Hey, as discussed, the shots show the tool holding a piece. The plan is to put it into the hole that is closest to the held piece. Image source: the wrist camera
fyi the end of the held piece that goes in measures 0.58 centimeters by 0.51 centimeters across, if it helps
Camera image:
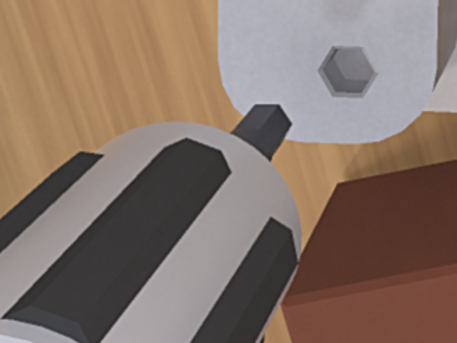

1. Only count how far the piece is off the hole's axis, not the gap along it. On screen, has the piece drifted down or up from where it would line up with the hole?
Down
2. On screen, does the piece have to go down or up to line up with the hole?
Up
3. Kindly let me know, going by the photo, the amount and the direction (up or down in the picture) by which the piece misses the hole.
Down, 3.7 mm
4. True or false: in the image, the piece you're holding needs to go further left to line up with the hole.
False
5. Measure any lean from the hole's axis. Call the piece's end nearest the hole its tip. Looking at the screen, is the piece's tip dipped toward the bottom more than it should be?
No
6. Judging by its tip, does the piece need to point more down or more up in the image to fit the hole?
down
